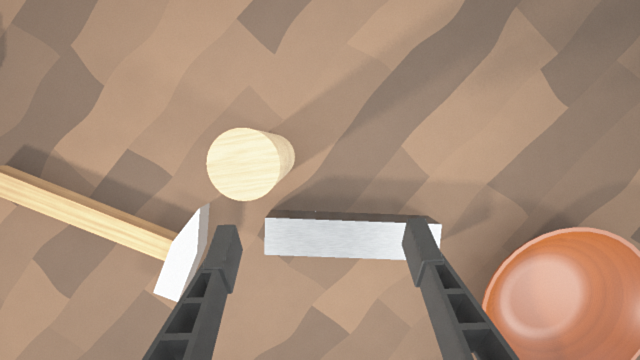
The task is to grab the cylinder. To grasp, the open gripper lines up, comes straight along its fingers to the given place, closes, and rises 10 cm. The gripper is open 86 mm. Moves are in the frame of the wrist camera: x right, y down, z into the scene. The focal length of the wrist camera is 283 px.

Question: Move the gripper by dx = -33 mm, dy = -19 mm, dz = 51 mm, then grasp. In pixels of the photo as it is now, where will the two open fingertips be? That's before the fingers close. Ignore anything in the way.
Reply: (212, 196) and (334, 192)

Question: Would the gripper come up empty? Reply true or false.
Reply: true

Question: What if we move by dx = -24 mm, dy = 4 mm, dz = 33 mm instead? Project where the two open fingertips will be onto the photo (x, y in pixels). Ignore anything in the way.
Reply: (217, 233) and (350, 228)

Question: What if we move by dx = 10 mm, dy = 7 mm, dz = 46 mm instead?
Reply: (273, 234) and (398, 229)
